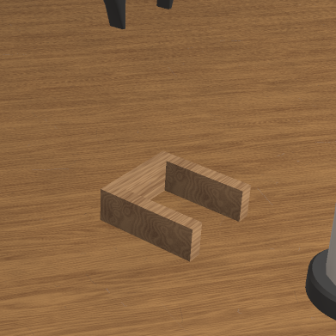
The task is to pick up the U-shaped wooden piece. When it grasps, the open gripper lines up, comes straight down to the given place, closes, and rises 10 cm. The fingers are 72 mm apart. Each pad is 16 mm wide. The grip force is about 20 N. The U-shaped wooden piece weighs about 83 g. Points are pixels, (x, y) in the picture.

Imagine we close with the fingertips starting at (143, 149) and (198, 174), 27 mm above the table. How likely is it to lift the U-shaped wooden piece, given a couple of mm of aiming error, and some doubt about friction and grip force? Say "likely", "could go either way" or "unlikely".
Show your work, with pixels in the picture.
Way in: a finger hits the U-shaped wooden piece at (195, 170).
Answer: unlikely
